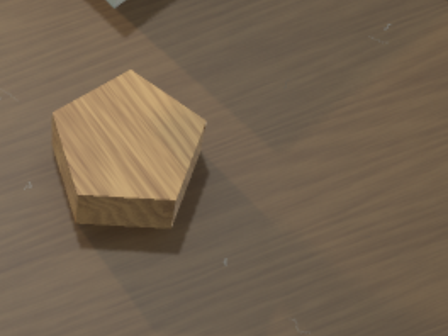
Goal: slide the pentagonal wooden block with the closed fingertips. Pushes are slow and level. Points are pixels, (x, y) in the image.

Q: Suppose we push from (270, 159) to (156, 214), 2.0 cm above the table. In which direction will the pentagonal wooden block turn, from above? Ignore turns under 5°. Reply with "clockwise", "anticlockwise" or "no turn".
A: clockwise
